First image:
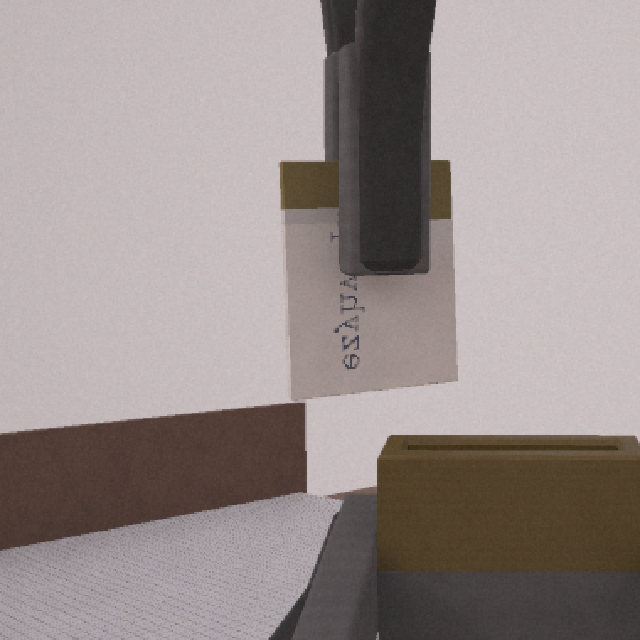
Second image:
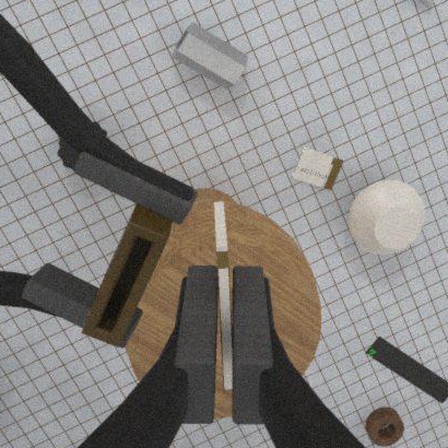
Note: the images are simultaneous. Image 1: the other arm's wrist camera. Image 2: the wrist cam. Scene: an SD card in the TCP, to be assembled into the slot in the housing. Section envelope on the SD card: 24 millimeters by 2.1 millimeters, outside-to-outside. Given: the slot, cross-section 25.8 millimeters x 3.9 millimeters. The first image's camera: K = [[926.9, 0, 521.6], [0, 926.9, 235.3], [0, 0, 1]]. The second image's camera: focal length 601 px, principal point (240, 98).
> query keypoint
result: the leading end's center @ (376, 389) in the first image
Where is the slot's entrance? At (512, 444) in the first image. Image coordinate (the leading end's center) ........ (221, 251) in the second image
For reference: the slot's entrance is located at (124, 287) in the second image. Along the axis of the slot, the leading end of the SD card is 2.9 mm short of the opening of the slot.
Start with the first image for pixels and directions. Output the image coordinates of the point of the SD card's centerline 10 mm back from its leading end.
(373, 318)

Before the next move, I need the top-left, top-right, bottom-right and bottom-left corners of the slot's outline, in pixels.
(408, 439), (616, 440), (620, 449), (405, 448)

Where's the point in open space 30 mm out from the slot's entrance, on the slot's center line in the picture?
(514, 198)

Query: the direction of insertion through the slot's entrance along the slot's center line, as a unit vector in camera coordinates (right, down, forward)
[-0.01, 1.00, 0.05]

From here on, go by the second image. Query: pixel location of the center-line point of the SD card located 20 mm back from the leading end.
(224, 295)

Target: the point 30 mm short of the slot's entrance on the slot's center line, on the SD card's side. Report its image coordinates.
(96, 369)

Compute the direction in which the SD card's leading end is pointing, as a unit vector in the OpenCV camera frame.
[-0.06, -0.19, 0.98]

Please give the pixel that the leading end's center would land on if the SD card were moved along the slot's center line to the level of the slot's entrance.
(221, 245)

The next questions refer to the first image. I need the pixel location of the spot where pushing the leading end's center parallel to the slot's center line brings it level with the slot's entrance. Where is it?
(376, 410)

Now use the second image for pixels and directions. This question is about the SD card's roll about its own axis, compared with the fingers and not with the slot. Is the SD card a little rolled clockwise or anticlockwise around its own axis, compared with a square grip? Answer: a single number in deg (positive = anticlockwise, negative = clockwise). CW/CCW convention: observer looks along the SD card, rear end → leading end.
3.4

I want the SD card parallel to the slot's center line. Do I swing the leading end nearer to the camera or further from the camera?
nearer

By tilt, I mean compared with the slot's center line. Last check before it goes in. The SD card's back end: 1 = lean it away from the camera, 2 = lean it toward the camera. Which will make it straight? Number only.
1

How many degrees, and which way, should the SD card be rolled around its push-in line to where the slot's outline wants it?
26.5° clockwise.

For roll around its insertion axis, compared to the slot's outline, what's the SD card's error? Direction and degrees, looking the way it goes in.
Counterclockwise 26.5°

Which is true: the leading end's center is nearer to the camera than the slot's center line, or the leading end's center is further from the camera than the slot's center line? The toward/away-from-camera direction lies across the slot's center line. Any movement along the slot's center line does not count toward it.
nearer

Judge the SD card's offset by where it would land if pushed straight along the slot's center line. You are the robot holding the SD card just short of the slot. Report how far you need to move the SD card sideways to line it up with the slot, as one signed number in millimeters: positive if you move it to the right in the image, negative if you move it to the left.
-21 mm

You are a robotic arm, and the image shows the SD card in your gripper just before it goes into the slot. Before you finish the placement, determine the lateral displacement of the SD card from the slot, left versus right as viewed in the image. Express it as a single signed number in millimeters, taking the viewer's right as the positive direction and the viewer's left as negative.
+21 mm

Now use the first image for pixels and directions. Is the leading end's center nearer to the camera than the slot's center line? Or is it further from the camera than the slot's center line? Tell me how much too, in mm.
18 mm further

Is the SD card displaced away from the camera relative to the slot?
Yes
